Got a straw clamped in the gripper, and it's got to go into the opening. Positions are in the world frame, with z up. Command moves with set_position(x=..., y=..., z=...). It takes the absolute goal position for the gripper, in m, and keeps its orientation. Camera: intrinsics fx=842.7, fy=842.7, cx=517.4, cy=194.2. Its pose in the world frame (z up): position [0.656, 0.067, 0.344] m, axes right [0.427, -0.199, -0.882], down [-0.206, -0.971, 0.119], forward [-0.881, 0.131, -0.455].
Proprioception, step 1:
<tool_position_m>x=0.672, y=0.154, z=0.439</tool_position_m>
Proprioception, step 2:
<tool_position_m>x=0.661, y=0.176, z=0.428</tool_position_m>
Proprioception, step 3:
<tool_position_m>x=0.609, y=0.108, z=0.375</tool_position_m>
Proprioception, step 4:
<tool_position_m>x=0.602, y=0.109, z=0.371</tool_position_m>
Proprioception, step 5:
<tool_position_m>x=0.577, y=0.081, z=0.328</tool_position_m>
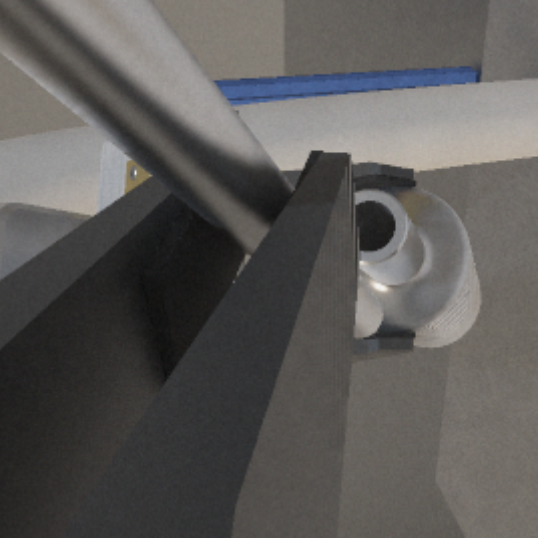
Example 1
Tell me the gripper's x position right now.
0.577 m

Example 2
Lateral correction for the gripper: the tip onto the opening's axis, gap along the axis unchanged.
set_position(x=0.577, y=0.096, z=0.325)
